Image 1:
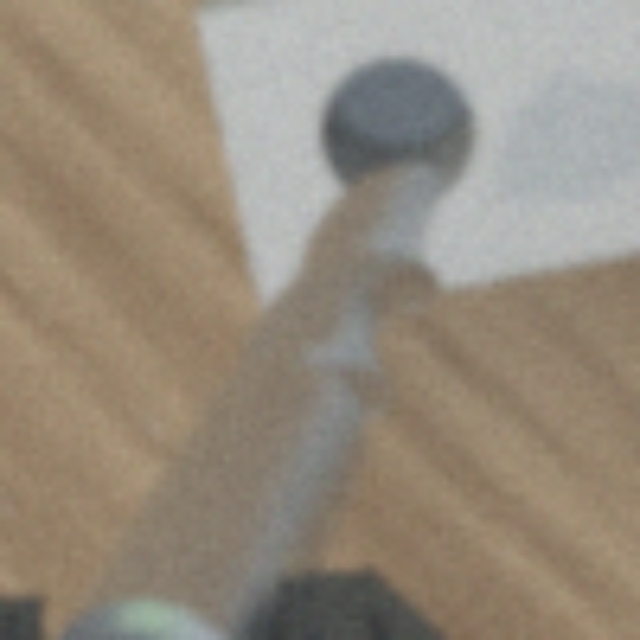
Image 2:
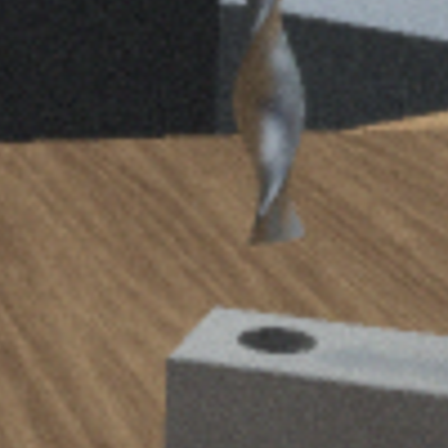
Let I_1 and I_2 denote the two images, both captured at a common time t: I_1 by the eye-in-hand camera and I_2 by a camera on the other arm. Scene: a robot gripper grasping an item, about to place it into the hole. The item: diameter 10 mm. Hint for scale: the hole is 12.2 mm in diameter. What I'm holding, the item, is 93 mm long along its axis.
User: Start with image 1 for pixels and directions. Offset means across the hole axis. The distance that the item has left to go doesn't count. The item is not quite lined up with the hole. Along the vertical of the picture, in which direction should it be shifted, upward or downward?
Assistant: Upward
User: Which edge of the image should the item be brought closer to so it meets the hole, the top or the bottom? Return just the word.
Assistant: top
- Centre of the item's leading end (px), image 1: (398, 222)
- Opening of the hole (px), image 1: (397, 133)
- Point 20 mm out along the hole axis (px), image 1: (396, 192)
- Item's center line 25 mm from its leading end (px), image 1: (350, 314)
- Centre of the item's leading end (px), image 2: (276, 238)
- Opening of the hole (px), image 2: (277, 340)
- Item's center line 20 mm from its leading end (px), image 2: (268, 103)
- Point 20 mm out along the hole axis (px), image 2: (285, 213)
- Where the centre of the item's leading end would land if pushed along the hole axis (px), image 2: (269, 346)
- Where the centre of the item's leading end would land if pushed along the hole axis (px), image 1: (400, 171)
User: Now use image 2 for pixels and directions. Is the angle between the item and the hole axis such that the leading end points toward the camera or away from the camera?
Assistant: Toward
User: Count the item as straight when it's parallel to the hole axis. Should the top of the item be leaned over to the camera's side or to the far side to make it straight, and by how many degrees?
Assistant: To the camera's side, 2.7 degrees.
